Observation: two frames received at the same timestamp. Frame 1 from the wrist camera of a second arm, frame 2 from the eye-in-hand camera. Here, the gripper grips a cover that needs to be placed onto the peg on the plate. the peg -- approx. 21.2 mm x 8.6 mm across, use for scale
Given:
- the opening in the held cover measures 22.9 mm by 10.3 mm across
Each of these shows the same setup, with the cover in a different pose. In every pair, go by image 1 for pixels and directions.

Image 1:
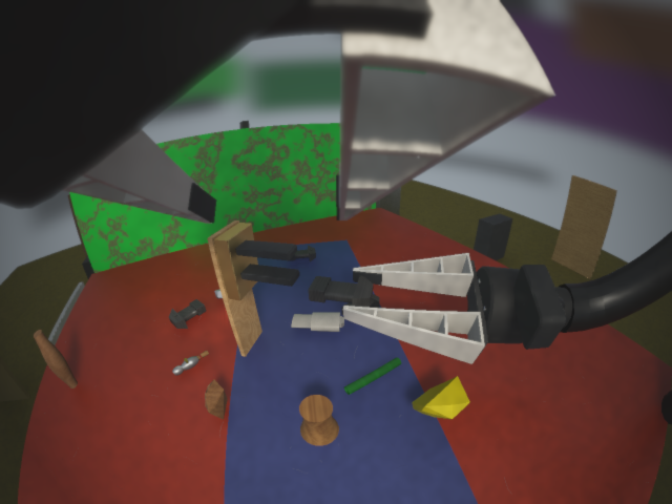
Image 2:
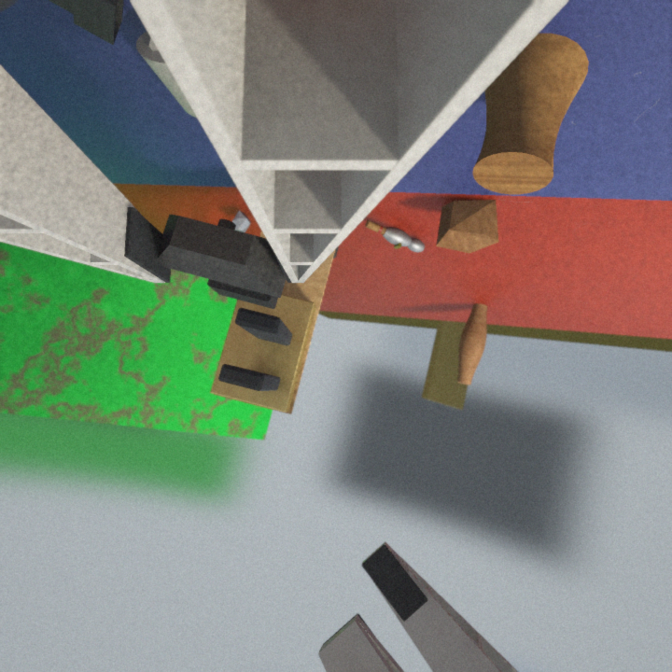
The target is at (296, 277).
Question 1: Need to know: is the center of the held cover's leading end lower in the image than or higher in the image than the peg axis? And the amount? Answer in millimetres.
Lower, 8.0 mm
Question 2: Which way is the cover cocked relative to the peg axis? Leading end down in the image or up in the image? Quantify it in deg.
0°
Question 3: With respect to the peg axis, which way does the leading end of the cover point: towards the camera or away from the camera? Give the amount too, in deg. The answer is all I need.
0°
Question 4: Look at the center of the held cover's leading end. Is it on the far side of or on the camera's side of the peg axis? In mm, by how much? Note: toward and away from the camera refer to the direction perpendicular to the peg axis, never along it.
Far side, 9.6 mm
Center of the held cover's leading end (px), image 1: (312, 288)

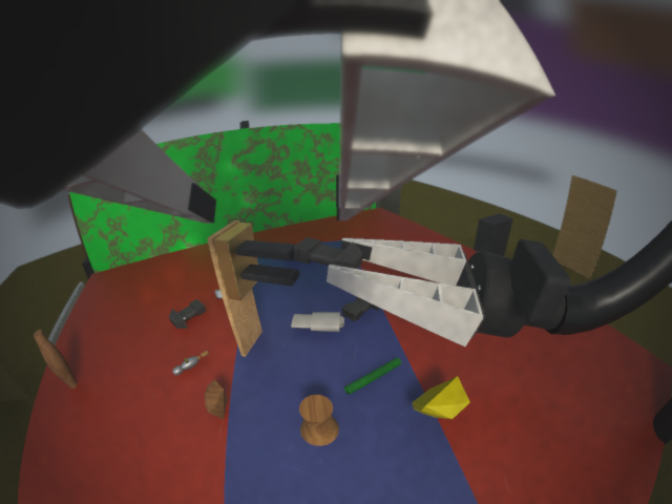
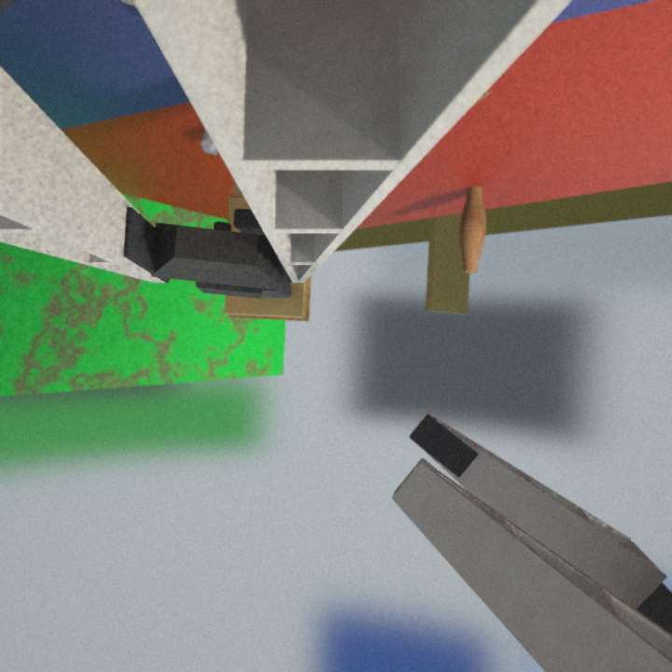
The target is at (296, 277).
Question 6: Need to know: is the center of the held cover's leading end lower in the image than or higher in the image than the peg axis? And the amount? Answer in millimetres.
Higher, 29.1 mm
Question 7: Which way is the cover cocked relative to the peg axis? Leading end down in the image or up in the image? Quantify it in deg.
Up, 9°
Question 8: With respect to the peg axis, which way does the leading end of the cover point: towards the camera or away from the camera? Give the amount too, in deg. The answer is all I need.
Away, 5°
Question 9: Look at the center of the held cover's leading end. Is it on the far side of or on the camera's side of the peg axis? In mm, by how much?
Camera's side, 7.8 mm
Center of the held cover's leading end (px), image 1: (300, 248)

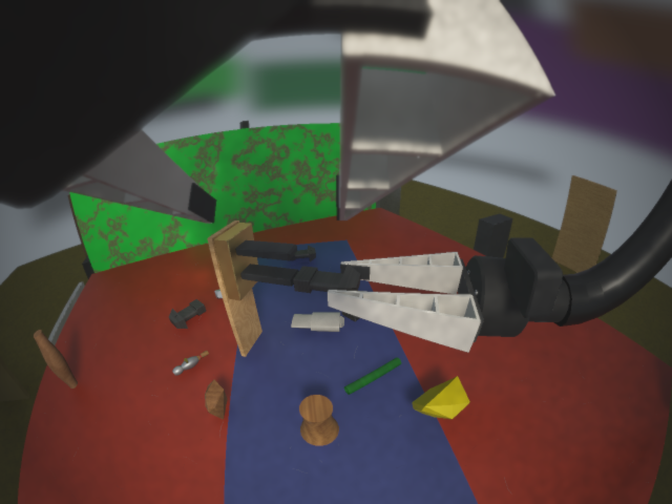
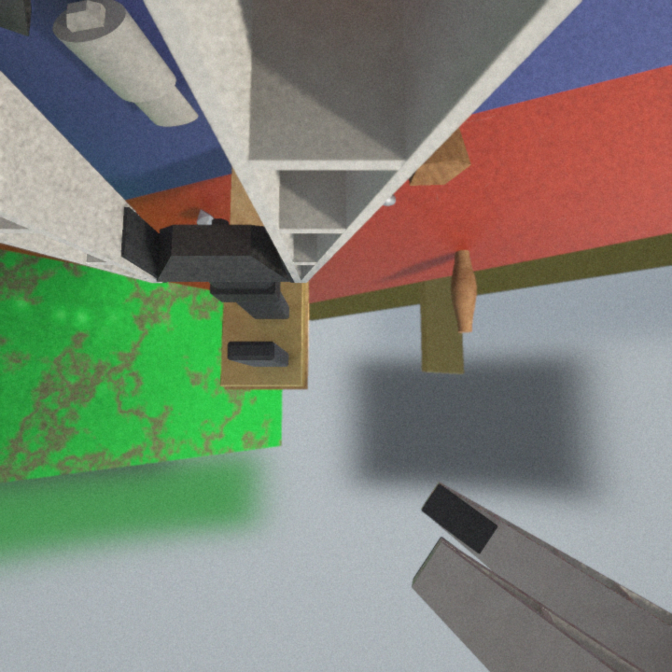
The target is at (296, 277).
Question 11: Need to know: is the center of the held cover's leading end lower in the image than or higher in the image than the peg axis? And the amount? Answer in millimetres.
0.0 mm
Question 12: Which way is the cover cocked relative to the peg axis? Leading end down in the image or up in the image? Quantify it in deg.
0°
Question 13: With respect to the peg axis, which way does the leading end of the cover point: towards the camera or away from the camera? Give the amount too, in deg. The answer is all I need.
0°
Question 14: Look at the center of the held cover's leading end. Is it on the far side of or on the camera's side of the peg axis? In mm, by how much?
0.0 mm
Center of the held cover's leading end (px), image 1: (298, 278)

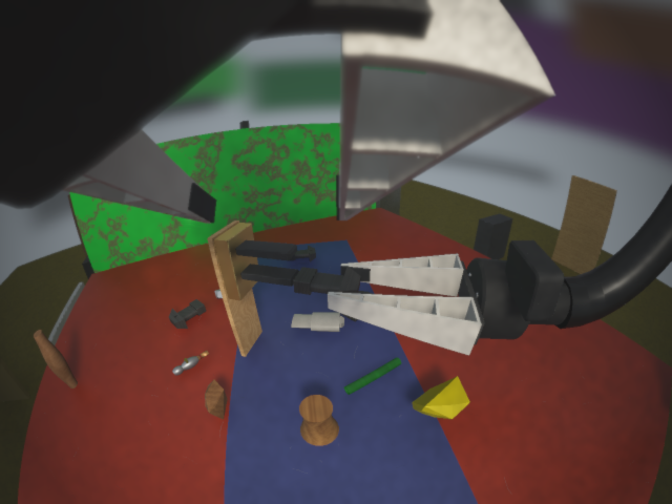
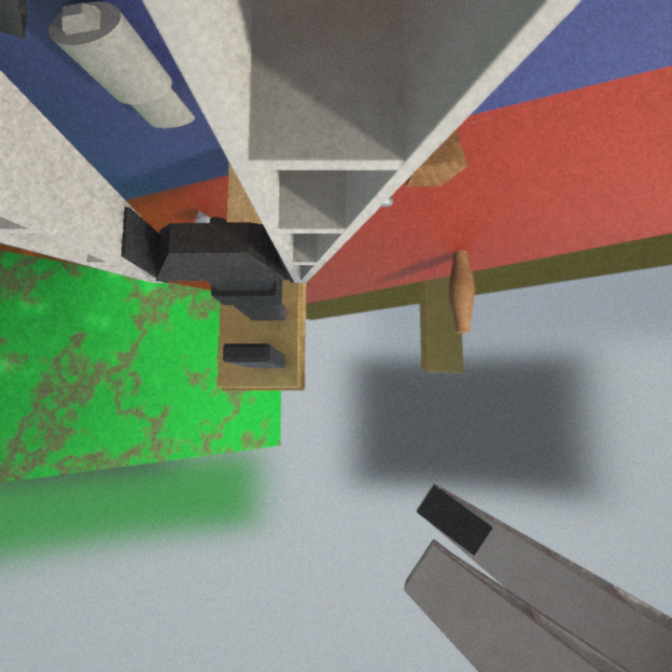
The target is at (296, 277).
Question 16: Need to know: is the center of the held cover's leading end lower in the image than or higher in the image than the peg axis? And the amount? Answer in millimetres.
Lower, 1.3 mm
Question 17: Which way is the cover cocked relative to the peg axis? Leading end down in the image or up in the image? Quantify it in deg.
Up, 1°
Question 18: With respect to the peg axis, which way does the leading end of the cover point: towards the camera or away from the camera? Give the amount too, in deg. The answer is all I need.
Towards, 3°
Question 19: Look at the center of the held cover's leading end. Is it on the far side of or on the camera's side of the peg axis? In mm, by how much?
Camera's side, 2.8 mm
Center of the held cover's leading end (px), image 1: (298, 279)

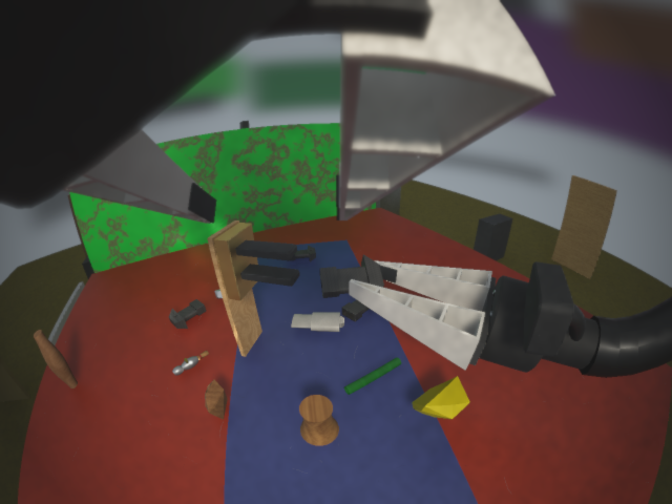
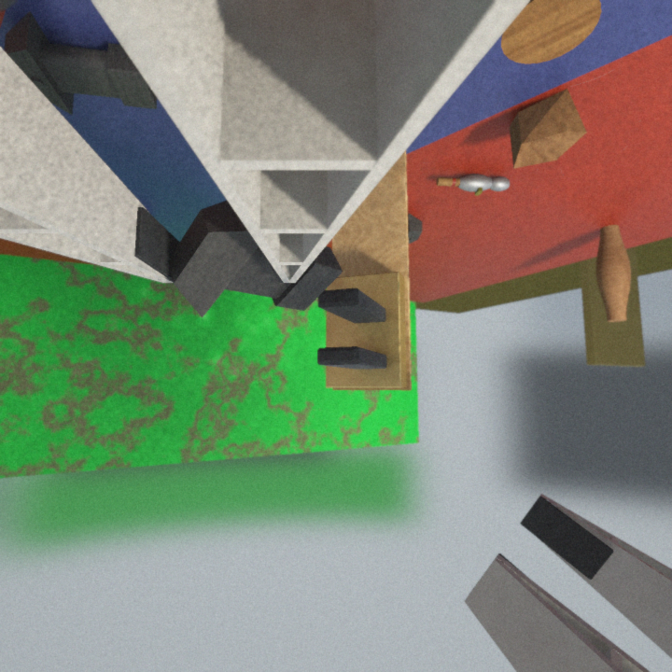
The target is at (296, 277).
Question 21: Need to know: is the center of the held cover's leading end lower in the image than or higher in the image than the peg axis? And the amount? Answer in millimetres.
Lower, 2.3 mm
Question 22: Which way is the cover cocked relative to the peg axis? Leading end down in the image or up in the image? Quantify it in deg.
Down, 13°
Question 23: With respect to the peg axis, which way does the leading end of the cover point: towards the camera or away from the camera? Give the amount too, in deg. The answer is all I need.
Towards, 18°
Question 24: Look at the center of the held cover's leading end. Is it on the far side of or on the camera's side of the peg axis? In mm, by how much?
Far side, 1.0 mm
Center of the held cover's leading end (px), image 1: (321, 283)

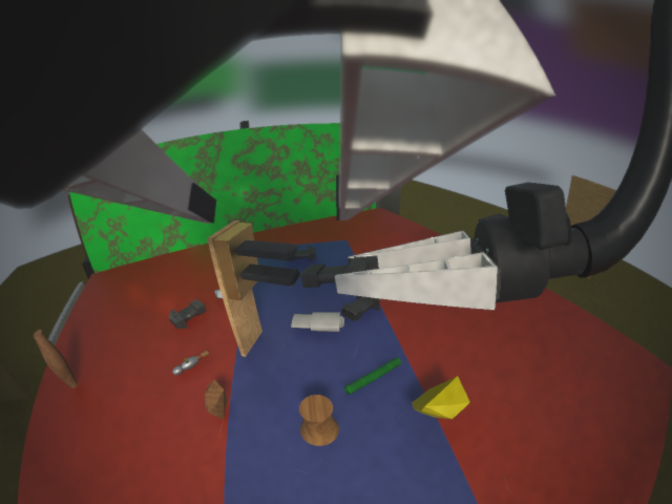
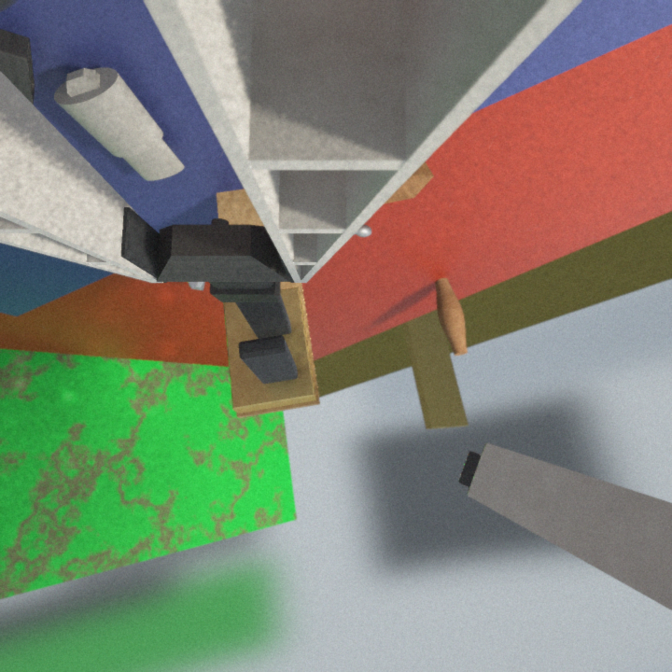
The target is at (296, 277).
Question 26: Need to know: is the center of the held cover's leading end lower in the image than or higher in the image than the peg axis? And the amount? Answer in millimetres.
Higher, 3.1 mm
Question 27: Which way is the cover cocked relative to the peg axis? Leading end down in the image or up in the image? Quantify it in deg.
Down, 9°
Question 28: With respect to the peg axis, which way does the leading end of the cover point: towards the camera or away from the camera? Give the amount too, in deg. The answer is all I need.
Away, 5°
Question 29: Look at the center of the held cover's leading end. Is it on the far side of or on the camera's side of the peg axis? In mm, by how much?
Camera's side, 2.0 mm
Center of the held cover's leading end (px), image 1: (306, 276)
